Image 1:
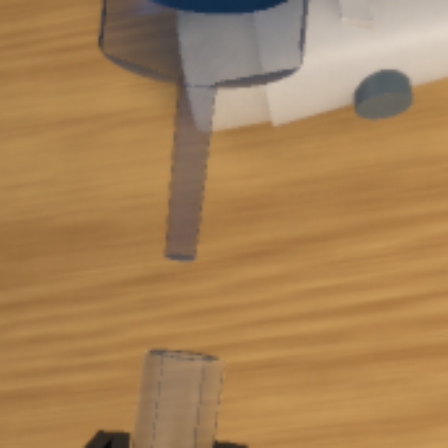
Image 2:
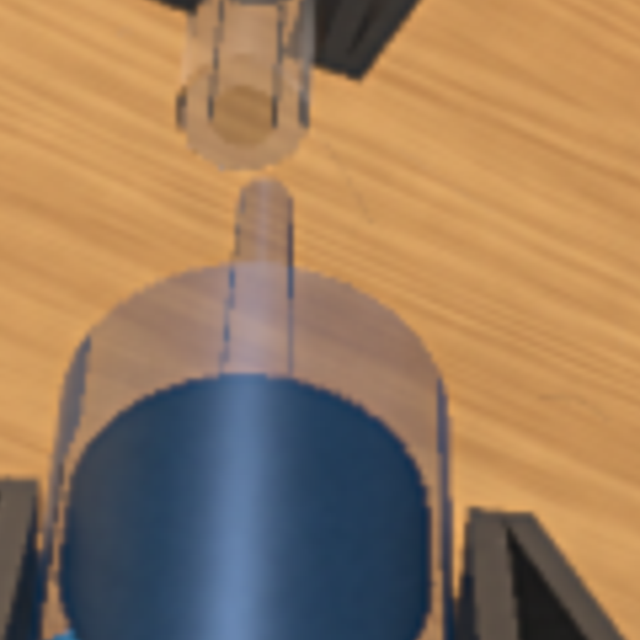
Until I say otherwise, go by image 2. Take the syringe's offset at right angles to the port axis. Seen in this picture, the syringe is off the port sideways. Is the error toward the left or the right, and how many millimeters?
Toward the right, 1.9 mm
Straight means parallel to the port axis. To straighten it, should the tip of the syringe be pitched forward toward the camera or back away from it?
The tip should be pitched back away from the camera.
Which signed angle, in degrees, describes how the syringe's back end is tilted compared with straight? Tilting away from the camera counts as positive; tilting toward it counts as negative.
+2°
